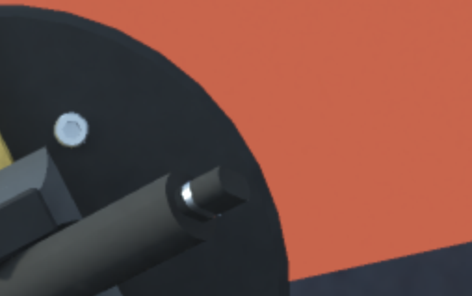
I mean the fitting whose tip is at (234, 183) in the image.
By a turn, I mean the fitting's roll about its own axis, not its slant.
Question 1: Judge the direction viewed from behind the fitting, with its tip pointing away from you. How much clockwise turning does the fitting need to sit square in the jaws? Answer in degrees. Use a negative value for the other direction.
32
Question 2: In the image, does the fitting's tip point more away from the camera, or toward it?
Toward
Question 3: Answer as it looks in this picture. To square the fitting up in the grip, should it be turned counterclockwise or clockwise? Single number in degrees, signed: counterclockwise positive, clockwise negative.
32
